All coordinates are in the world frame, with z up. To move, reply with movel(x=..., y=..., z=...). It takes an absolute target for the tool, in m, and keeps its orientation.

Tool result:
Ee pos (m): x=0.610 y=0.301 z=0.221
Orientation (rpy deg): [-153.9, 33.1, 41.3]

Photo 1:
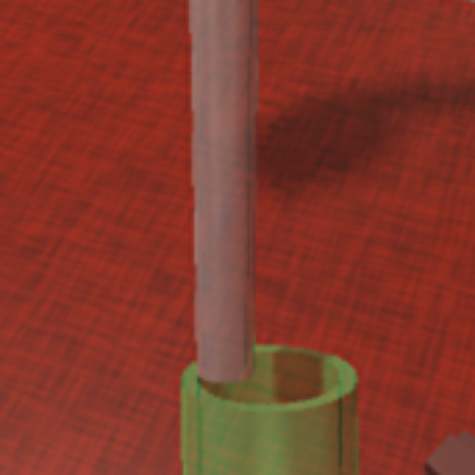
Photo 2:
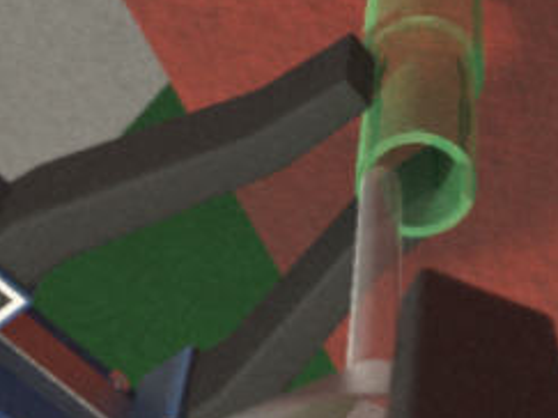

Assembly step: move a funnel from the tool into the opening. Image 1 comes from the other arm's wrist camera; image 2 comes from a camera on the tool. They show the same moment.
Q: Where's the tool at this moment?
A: x=0.610 y=0.301 z=0.221
